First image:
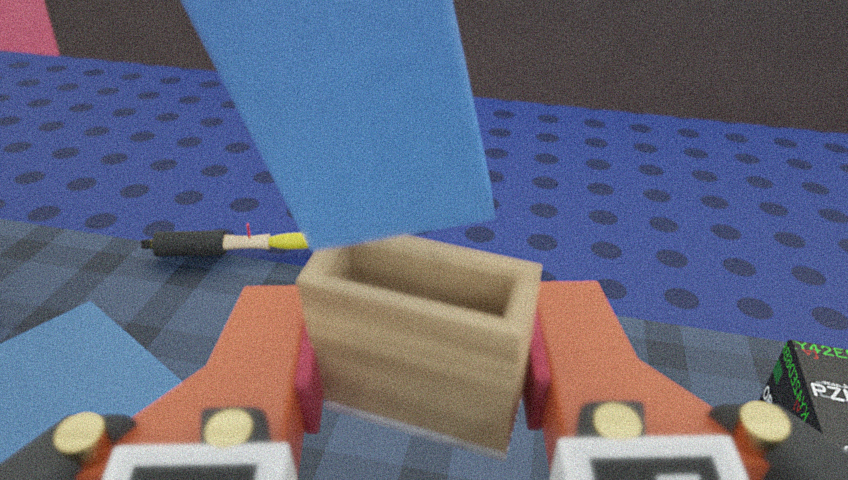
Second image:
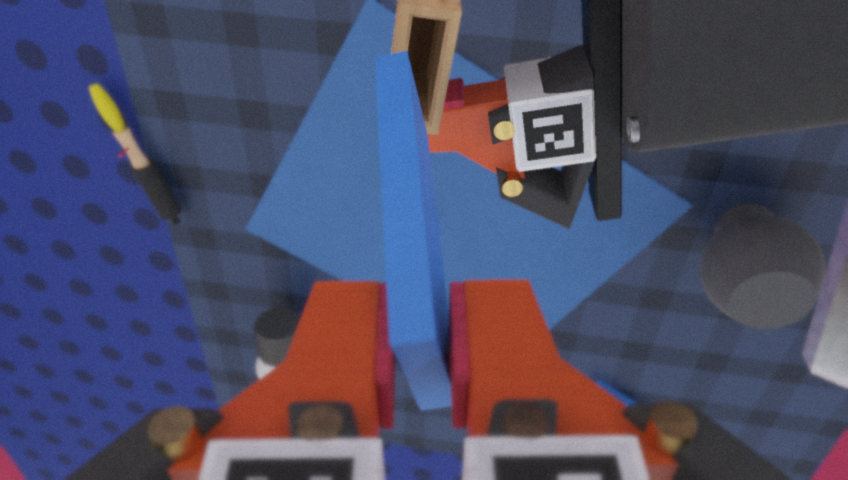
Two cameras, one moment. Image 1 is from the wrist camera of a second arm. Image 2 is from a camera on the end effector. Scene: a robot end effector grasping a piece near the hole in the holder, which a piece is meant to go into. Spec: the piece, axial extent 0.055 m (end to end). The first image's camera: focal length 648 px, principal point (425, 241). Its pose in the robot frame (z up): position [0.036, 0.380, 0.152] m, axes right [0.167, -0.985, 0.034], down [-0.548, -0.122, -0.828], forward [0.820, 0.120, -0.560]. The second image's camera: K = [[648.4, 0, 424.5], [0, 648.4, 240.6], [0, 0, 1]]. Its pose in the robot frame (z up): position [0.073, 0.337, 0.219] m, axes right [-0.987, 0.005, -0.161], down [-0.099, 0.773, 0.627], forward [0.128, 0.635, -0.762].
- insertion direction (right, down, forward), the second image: [-0.01, -0.65, 0.76]
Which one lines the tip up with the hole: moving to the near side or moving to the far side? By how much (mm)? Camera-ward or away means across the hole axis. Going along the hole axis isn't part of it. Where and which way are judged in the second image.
2.5 mm to the near side
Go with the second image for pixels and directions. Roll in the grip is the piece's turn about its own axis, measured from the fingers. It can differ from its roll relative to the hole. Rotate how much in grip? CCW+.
-10°
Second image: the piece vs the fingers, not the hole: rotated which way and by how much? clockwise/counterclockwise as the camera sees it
counterclockwise, 10°
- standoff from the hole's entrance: 4.6 mm
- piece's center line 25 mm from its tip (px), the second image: (412, 203)
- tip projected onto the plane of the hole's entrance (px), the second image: (403, 86)
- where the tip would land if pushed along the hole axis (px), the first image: (403, 249)
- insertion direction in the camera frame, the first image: [0.02, 0.72, 0.69]
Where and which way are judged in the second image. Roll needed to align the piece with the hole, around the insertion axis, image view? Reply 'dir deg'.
cw 19
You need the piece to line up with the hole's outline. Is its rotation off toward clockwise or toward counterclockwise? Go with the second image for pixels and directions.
It's off toward counterclockwise.
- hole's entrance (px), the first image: (419, 272)
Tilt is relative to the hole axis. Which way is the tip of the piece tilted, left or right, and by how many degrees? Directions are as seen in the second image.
Left, 4 degrees
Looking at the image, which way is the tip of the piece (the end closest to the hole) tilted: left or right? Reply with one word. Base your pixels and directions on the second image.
left
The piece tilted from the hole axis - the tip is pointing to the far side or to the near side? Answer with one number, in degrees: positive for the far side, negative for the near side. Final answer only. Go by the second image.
-11
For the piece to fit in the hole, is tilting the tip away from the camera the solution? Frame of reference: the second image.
Yes
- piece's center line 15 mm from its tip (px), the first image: (360, 103)
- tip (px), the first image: (401, 219)
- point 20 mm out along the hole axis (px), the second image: (421, 131)
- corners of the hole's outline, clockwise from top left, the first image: (345, 235), (517, 274), (504, 314), (323, 271)
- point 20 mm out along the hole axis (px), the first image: (413, 114)
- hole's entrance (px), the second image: (421, 73)
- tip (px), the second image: (403, 98)
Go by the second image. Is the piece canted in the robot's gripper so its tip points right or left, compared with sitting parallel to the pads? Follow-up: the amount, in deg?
4° left
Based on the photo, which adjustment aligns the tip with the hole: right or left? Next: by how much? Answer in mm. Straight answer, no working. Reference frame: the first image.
1.7 mm right
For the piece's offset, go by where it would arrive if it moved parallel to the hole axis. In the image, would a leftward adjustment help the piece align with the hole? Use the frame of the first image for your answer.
No
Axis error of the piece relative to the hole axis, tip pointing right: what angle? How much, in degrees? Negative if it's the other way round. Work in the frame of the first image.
12
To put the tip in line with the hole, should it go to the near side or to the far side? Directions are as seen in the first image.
near side
